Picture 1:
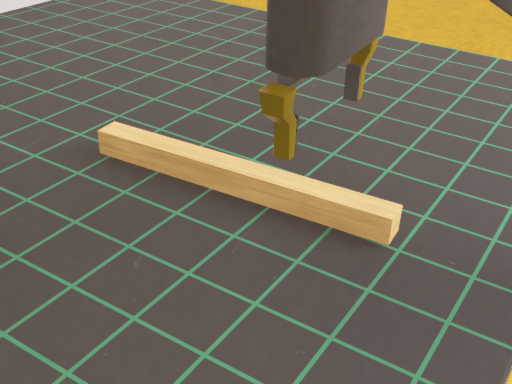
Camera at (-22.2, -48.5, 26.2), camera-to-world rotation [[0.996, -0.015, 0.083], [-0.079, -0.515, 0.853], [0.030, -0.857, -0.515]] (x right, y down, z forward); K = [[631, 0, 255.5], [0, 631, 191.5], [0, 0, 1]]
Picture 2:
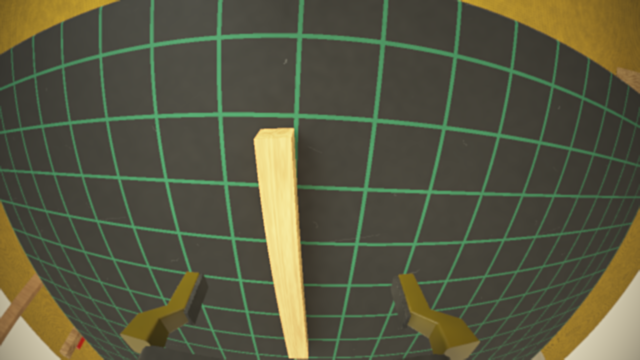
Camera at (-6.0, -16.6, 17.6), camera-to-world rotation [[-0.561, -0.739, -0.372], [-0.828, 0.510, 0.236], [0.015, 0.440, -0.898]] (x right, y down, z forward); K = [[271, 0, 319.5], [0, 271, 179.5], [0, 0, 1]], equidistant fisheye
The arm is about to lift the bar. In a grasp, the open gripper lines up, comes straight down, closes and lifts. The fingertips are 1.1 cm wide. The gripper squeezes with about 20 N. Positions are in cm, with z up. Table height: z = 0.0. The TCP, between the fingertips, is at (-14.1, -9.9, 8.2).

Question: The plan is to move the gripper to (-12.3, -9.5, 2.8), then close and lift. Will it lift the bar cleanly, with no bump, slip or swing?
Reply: No.

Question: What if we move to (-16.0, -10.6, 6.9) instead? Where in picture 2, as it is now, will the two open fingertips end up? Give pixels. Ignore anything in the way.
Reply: (244, 280) and (410, 277)

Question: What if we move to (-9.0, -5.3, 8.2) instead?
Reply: (105, 246) and (259, 261)

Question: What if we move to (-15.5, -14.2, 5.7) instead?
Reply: (288, 235) and (453, 229)

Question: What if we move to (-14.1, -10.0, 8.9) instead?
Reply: (204, 287) and (396, 289)

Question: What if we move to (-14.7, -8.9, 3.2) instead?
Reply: (225, 238) and (366, 239)

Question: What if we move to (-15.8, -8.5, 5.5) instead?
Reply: (224, 272) and (374, 274)

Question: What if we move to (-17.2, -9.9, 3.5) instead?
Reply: (257, 258) and (395, 256)
